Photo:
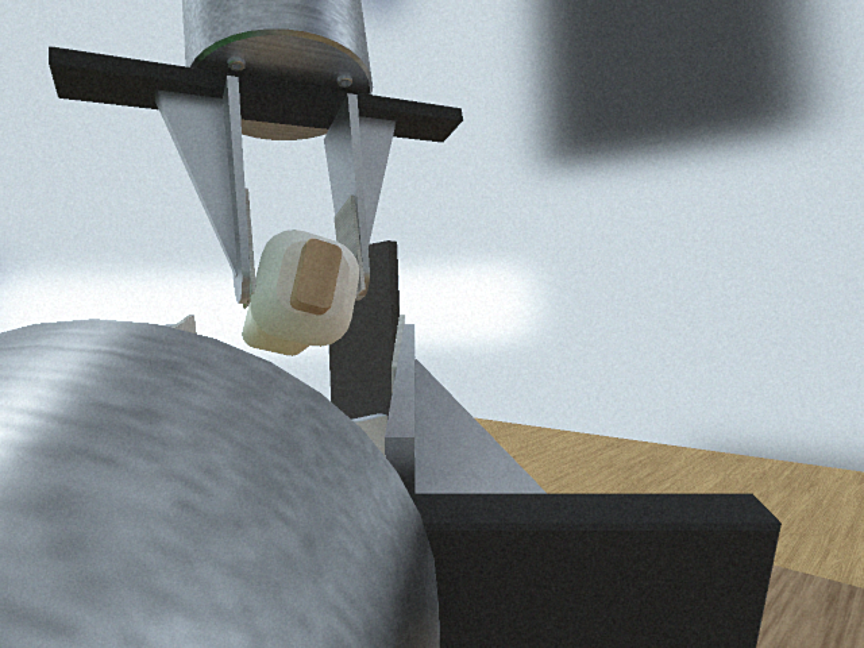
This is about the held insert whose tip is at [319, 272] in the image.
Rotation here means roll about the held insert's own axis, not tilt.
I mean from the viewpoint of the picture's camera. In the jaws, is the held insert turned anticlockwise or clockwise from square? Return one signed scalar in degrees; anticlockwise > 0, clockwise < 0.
-17

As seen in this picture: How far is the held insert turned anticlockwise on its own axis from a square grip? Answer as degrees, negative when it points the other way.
-17
